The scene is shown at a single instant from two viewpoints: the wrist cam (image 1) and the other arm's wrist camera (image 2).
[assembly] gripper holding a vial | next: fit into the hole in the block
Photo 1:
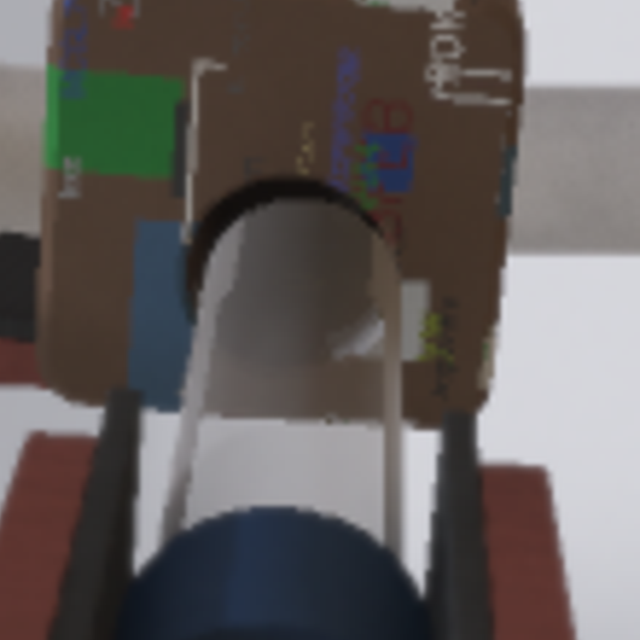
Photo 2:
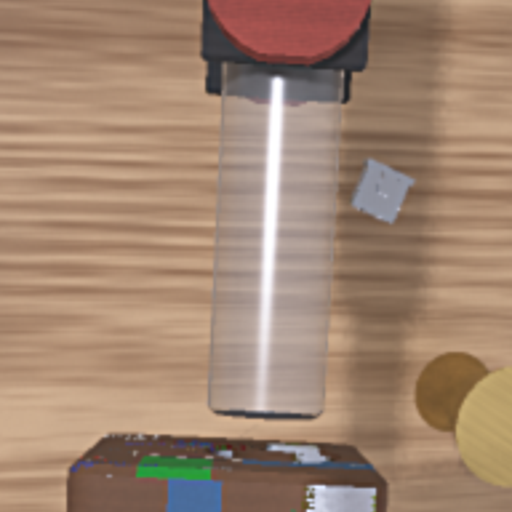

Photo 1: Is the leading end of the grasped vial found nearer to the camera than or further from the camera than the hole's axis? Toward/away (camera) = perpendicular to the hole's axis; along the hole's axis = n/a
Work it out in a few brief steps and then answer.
Photo 1: tip at (302, 286), hole at (289, 277)
Photo 2: tip at (265, 414), hole at (273, 453)
Let g be the gap along the axis, d the offset away from photo 1's camera, and s the offset to the right in photo 1
s ≈ 1.3 mm
In photo 1 it looks 0.7 mm out along the axis: 0.38 g + 0.93 d - 0.01 s = 0.7
In photo 2 it looks 5.6 mm out along the axis: 0.99 g + 0.12 s = 5.6
Solving: g = 5.5 mm, d = -1.5 mm
=> Nearer
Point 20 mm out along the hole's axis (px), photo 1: (280, 368)
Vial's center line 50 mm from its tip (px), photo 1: (281, 561)
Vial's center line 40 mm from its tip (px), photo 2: (280, 136)
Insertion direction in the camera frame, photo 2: [-0.06, 0.99, 0.10]
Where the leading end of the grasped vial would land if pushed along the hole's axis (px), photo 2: (263, 451)
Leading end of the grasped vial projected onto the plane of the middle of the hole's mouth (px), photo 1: (304, 263)

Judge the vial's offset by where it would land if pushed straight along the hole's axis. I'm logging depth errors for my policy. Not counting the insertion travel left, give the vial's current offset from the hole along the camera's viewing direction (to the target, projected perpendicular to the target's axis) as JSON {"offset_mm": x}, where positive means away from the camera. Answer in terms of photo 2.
{"offset_mm": 1.2}

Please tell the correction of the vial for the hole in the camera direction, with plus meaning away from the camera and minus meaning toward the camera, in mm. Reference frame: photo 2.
-1.2 mm
